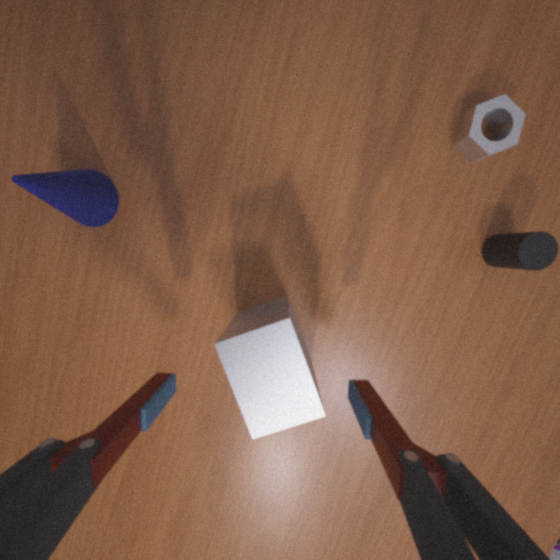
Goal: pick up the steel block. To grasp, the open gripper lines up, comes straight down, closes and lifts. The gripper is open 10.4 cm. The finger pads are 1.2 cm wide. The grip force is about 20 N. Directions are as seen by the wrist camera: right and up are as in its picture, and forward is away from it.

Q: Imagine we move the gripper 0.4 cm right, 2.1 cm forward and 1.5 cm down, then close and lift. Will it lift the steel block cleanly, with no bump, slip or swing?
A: No
